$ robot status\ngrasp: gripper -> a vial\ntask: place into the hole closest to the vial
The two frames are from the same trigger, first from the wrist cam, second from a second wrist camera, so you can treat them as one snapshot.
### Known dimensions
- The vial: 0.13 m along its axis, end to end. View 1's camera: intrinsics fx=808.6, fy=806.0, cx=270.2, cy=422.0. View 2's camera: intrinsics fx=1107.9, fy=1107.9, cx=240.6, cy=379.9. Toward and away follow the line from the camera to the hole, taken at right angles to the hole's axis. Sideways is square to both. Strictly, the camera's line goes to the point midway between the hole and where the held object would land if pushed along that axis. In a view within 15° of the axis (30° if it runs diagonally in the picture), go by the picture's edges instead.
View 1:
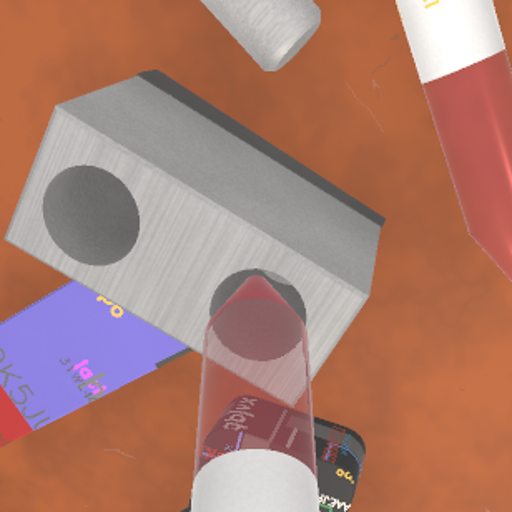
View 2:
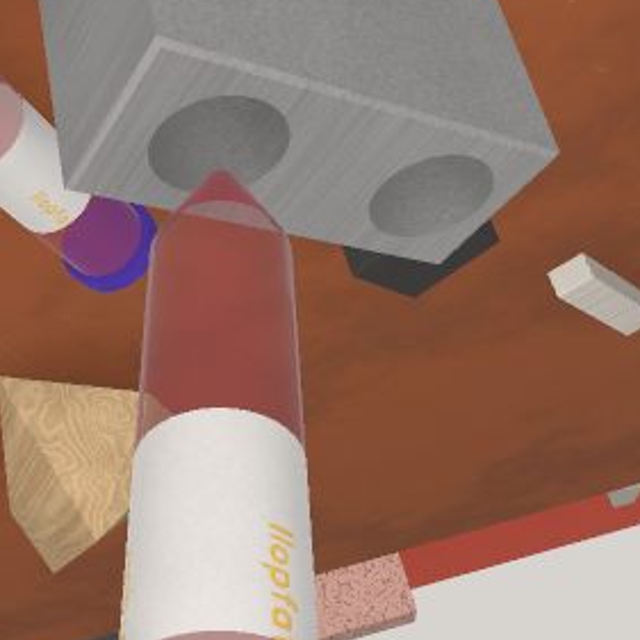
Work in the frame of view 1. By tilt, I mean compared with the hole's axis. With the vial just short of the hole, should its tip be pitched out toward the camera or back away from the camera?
Back away from the camera
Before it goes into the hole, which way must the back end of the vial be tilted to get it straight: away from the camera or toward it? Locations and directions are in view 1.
The back end must be tilted 11° toward the camera.
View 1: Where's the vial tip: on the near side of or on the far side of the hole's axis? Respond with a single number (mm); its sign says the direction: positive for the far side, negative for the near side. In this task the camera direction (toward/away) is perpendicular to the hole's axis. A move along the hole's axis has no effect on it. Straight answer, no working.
-8
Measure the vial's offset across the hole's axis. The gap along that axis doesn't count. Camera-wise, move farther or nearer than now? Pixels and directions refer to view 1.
Farther
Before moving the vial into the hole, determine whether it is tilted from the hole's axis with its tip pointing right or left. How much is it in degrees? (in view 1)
16° left
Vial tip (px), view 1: [256, 285]
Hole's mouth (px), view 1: [257, 316]
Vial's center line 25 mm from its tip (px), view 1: [256, 352]
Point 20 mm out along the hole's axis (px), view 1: [242, 348]
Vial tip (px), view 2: [221, 183]
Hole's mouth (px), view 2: [219, 147]
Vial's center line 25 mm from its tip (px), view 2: [220, 276]
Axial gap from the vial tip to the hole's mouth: 1 mm
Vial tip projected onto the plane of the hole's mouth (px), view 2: [220, 179]
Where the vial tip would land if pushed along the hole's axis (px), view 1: [257, 283]
